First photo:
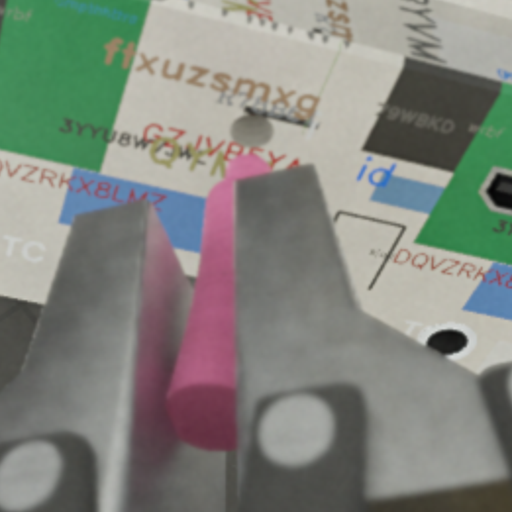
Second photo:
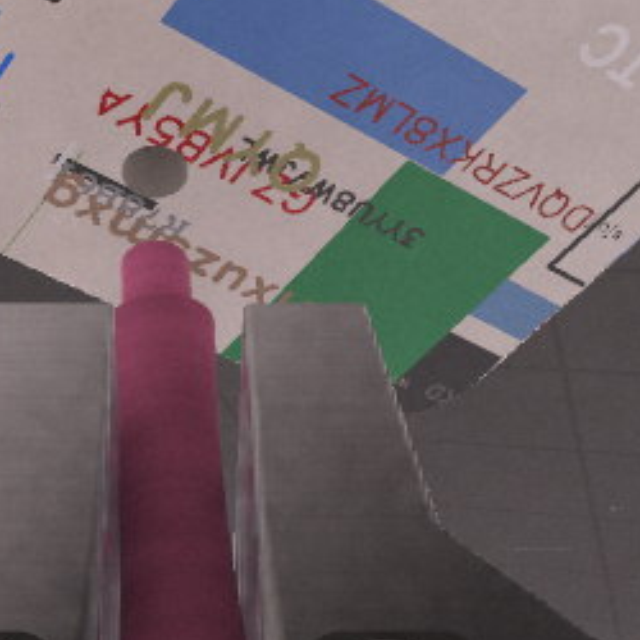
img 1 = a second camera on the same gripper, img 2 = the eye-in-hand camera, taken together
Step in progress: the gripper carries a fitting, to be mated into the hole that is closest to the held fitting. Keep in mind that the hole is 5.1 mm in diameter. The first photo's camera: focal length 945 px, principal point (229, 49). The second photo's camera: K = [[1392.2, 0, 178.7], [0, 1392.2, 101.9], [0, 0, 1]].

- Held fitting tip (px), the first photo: (248, 171)
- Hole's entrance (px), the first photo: (251, 131)
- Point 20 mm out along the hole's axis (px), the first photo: (254, 263)
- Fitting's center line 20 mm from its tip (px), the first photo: (228, 306)
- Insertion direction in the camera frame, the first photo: [0.01, -0.57, 0.82]
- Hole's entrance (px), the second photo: (155, 172)
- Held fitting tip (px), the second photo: (154, 261)
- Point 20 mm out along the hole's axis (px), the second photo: (152, 368)
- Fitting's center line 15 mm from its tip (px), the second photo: (167, 442)
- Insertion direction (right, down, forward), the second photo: [-0.01, -0.59, 0.81]
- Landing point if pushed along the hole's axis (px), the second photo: (155, 187)
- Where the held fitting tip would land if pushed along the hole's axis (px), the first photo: (248, 121)
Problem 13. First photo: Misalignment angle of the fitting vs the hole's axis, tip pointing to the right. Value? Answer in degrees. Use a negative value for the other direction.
+5
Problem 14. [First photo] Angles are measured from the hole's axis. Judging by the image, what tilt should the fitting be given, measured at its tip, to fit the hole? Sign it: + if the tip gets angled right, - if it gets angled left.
-5°
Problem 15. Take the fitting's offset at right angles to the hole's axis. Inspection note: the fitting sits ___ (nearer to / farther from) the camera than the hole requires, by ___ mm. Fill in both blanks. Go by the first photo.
Nearer to, 1.4 mm
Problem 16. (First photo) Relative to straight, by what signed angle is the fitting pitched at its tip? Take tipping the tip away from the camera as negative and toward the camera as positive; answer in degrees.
-6°
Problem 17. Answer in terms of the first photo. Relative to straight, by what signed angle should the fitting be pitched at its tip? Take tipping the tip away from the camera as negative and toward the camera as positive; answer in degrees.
+6°
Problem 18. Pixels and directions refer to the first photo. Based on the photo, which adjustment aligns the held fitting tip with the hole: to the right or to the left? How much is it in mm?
0.4 mm right
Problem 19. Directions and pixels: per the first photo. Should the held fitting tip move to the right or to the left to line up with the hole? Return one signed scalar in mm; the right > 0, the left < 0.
+0.4
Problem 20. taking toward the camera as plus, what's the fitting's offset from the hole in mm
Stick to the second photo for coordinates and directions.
-1.5 mm
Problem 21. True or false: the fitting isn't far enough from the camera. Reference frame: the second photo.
False
